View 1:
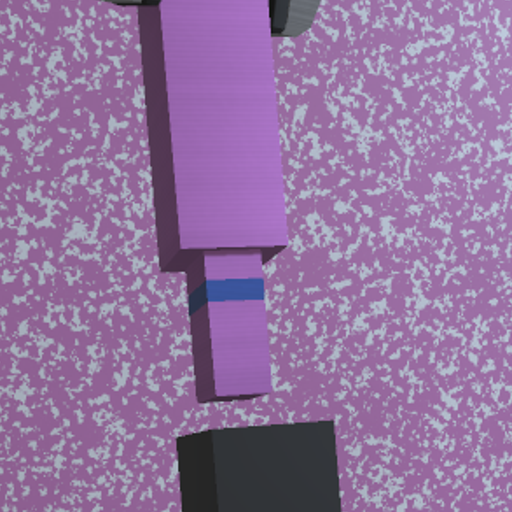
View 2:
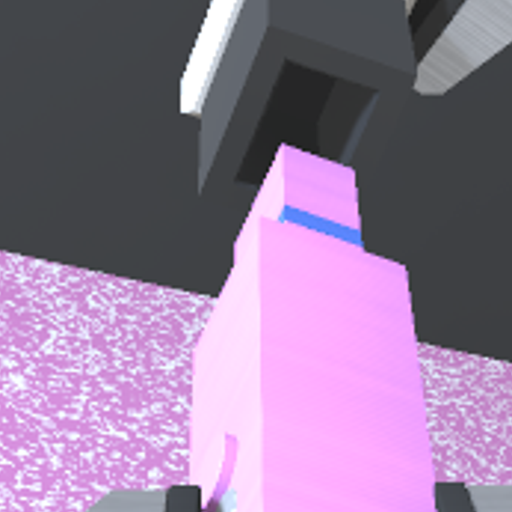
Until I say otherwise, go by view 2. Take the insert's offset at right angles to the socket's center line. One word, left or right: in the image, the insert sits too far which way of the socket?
left
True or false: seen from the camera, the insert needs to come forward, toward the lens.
True
